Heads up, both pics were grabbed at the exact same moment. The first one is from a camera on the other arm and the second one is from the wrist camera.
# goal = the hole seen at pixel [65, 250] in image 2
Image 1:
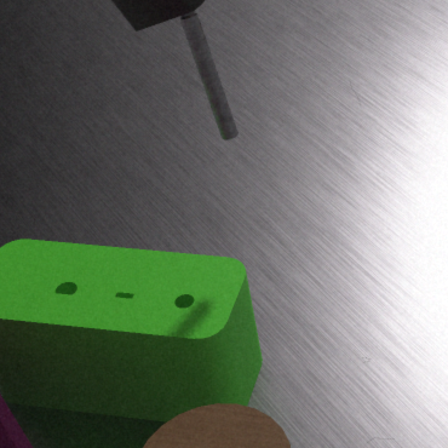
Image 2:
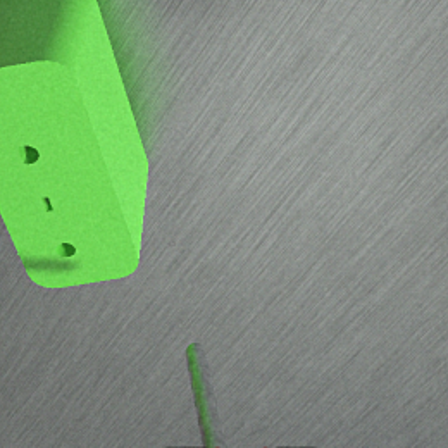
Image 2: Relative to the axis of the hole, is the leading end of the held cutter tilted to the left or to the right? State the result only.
left
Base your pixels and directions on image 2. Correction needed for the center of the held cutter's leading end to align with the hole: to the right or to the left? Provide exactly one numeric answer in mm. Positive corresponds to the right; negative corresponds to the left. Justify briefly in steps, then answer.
Leading end at (194, 350), hole at (65, 250)
Gap along the axis ≈ 25.4 mm
Pushed straight in, it lands at (196, 247)
Its miss has a component of 129.8 px to the right
Scale that way ≈ 4.37 px/mm
Offset = 129.8 / 4.37 = 29.7 mm
So: -29.7
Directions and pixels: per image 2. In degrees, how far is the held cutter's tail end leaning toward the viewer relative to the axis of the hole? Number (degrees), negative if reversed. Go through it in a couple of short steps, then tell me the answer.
If it were straight, the held cutter would be seen about 55° from end-on
It's seen about 38° from end-on
Its tail end leans 55 - 38 = 17° toward the viewer, so its leading end points away from the viewer
So: 17
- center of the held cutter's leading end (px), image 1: (230, 137)
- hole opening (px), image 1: (184, 301)
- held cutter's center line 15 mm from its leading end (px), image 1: (210, 77)
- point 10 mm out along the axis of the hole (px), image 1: (176, 269)
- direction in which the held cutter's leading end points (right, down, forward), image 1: [0.26, 0.89, 0.38]
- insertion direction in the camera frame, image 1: [0.06, 0.78, 0.63]
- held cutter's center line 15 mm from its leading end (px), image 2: (206, 406)
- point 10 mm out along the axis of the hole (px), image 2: (58, 287)
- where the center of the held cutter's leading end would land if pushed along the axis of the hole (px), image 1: (245, 219)
